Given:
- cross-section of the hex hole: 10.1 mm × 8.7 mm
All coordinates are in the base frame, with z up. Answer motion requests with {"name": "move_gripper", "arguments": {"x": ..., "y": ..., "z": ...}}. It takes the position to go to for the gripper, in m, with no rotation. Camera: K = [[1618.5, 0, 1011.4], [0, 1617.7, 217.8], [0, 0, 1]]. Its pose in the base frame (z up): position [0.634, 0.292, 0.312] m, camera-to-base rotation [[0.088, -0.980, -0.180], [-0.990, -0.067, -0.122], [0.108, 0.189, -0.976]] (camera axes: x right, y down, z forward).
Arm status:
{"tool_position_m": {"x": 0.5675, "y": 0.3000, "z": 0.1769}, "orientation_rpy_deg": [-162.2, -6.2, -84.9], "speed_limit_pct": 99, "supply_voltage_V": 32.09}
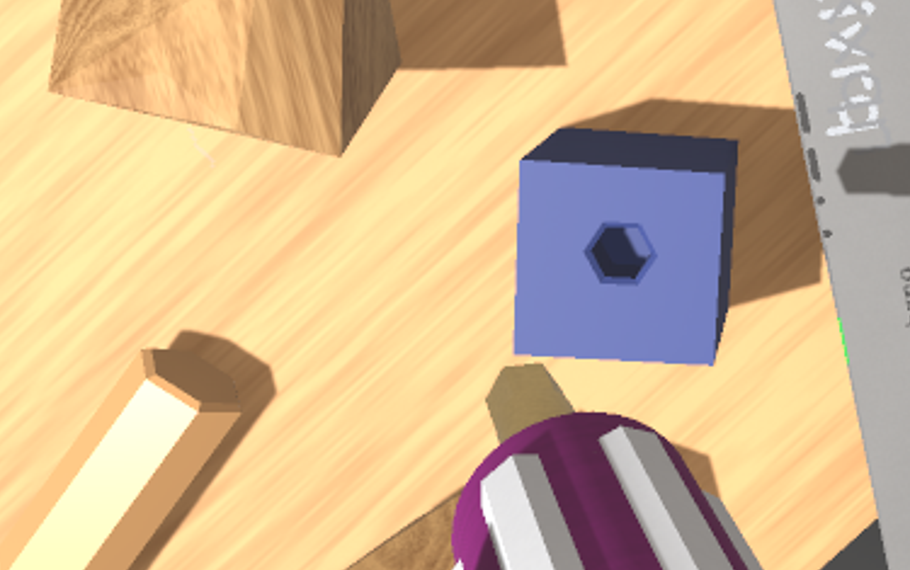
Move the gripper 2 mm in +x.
{"name": "move_gripper", "arguments": {"x": 0.5695, "y": 0.3000, "z": 0.1769}}
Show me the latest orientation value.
[-162.2, -6.2, -84.9]
